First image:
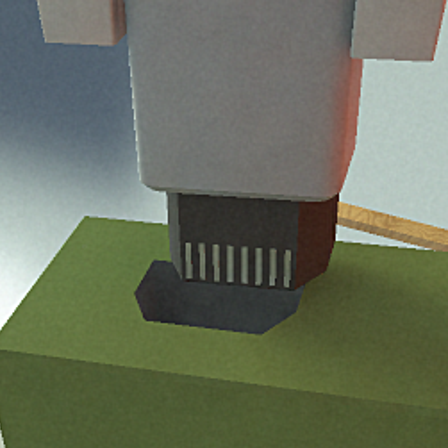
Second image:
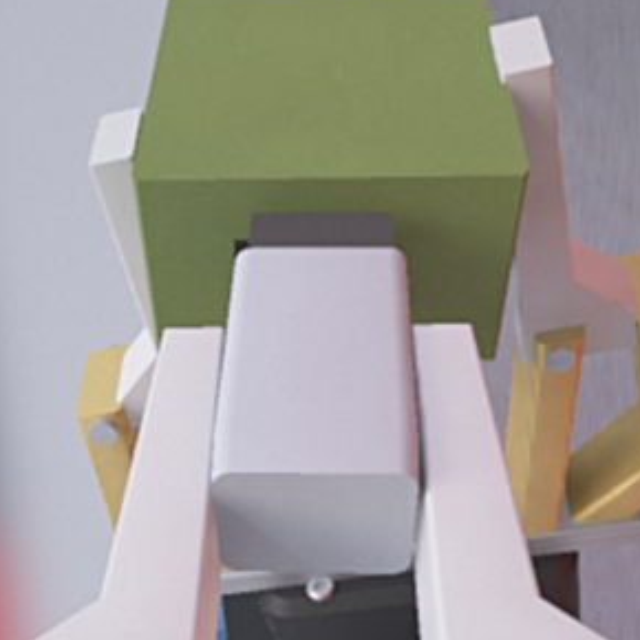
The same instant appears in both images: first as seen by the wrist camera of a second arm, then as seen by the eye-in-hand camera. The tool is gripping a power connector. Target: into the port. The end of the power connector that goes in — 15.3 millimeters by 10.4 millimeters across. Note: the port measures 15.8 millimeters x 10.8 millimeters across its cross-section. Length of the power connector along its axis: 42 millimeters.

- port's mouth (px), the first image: (216, 296)
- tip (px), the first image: (249, 261)
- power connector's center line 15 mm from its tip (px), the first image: (250, 94)
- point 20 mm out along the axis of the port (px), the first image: (214, 66)
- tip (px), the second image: (321, 252)
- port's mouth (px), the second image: (302, 278)
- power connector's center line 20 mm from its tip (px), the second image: (318, 364)
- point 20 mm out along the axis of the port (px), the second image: (301, 393)
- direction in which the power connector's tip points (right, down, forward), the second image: [0.05, -0.74, 0.67]
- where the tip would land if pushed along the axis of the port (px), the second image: (321, 244)
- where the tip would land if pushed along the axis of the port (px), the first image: (248, 274)

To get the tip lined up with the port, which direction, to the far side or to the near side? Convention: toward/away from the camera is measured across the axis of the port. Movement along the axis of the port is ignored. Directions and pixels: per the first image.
near side

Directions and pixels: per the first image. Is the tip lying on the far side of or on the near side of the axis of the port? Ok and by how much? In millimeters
far side, 4 mm

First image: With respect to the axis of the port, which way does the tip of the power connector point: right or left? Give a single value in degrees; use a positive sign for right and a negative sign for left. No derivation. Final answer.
+1

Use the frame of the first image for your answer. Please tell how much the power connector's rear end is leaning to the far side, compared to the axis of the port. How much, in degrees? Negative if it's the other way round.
+2

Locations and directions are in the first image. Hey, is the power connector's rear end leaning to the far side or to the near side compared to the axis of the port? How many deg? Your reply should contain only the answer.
far side, 2 deg

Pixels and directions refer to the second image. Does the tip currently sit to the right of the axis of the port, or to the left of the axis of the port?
right

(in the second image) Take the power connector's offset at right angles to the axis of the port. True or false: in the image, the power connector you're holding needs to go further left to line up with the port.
True
